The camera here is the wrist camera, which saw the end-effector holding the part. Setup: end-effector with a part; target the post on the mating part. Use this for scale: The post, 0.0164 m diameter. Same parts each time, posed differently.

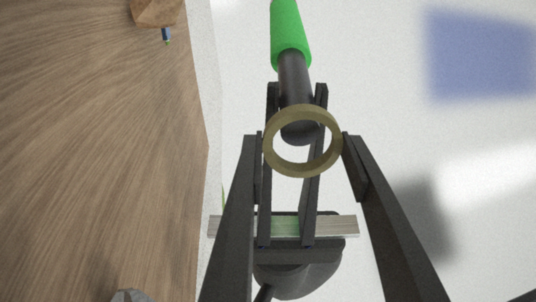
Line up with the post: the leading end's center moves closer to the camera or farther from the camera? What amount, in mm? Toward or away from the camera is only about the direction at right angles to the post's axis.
Farther, 2 mm

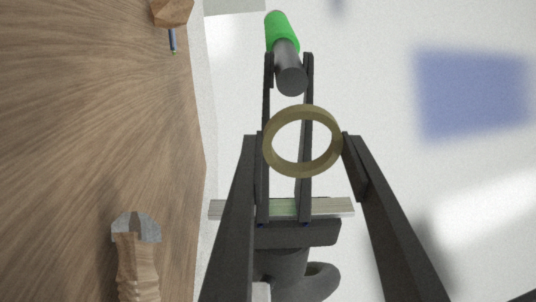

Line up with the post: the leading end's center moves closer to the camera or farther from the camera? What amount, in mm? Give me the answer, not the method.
Closer, 5 mm

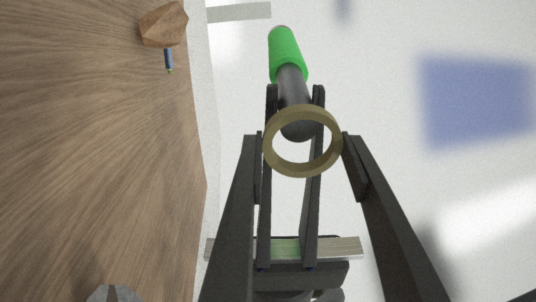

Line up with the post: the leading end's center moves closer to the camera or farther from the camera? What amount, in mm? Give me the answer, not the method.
0 mm

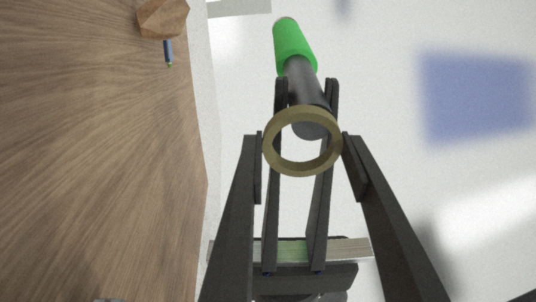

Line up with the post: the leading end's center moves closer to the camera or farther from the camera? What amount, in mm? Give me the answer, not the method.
Closer, 5 mm

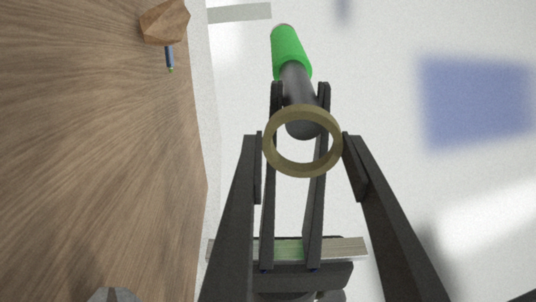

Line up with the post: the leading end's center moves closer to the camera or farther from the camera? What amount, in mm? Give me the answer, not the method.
Closer, 2 mm

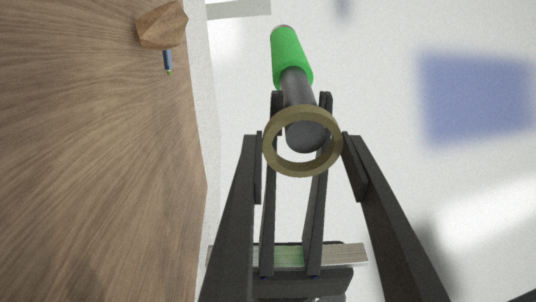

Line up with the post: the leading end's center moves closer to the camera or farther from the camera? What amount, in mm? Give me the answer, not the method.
Farther, 1 mm

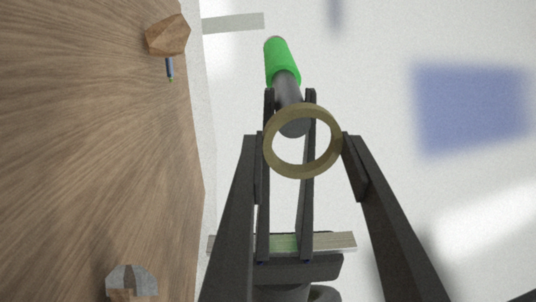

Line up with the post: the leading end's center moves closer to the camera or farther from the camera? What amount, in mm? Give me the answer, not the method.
Farther, 6 mm

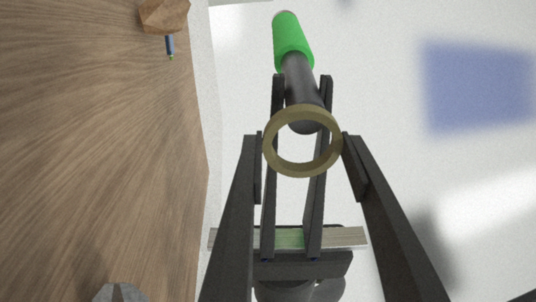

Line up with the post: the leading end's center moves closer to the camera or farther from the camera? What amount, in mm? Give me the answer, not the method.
Closer, 3 mm
